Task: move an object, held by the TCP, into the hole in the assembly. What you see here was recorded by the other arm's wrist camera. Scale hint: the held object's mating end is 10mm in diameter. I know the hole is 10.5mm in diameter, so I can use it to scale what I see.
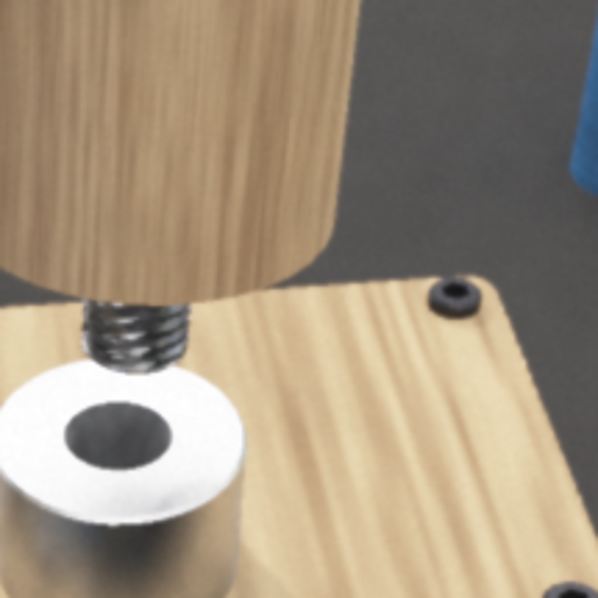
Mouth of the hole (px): (118, 435)
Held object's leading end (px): (134, 347)
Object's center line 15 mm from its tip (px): (143, 200)
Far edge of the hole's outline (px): (118, 400)
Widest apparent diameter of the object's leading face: 105 px
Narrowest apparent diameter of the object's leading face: 58 px
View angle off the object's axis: 57.1°
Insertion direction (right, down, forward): [0.02, 0.69, 0.72]
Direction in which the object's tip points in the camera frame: [-0.02, 0.74, 0.67]
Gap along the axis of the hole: 10.1 mm
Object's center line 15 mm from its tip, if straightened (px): (137, 206)
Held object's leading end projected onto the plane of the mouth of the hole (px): (132, 434)
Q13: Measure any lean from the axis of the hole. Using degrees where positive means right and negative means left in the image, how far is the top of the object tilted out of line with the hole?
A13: 2.2°
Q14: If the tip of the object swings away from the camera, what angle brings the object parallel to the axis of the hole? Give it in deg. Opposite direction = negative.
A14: 4.1
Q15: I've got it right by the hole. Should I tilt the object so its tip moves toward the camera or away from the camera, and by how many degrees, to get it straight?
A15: Tip away from the camera, 4.1°
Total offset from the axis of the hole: 1.4 mm
